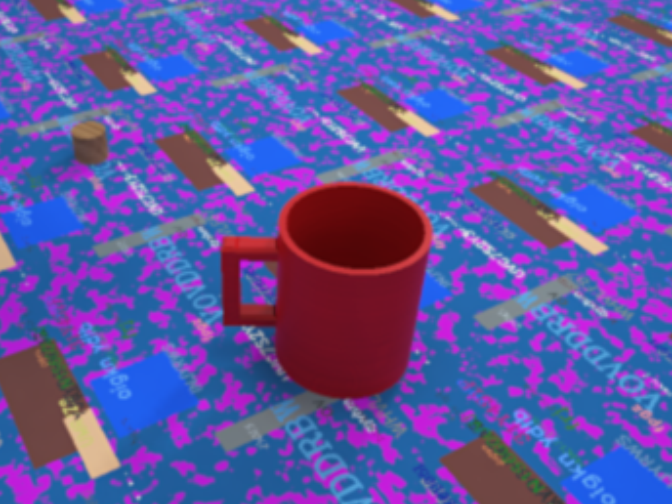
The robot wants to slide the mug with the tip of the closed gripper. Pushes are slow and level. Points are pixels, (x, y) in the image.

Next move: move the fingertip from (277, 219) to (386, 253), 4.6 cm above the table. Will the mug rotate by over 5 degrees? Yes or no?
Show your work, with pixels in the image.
In the image, it goes mostly right.
The center of mass is at (335, 298). Projected to the push's height, it's at (336, 283).
The push's line passes above the center of mass.
Pushing right, above the center of mass, turns it clockwise.
Answer: Yes
